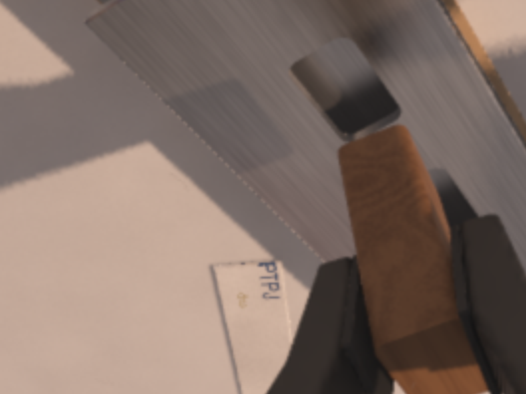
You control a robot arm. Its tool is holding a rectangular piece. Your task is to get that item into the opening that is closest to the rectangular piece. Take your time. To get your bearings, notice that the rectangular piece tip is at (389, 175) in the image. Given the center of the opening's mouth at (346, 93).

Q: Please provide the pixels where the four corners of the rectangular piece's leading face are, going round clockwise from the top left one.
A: (333, 148), (404, 121), (440, 199), (377, 223)
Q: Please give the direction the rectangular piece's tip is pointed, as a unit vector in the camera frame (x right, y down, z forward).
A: [-0.18, -0.68, 0.71]
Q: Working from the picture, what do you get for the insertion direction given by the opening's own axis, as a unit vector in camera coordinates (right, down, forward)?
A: [-0.13, -0.63, 0.77]
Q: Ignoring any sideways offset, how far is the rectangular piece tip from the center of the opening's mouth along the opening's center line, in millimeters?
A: 22 mm
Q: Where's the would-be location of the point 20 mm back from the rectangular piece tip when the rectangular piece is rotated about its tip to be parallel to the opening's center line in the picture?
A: (408, 272)
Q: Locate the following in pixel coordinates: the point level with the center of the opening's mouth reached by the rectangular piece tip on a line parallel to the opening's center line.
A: (374, 95)
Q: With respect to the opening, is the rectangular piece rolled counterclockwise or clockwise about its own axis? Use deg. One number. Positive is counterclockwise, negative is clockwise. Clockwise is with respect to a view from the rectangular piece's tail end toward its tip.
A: -10
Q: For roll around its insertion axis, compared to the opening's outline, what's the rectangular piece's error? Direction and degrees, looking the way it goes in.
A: Clockwise 10°
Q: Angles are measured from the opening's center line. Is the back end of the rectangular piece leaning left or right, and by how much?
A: Right, 3°
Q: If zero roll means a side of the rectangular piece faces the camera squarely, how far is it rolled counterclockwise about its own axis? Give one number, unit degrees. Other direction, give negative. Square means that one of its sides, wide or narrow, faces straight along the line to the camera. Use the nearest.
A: +9
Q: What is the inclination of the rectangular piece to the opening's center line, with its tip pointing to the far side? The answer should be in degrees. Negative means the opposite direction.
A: -5
